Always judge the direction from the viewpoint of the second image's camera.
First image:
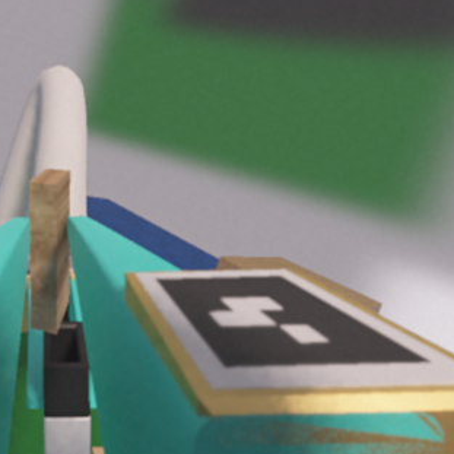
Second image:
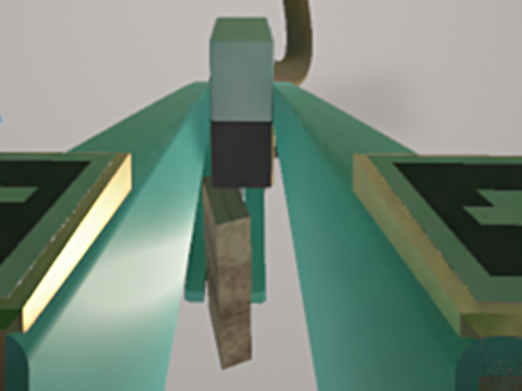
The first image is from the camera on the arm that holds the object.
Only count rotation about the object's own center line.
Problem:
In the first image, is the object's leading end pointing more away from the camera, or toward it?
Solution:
away
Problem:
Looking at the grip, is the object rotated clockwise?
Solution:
no
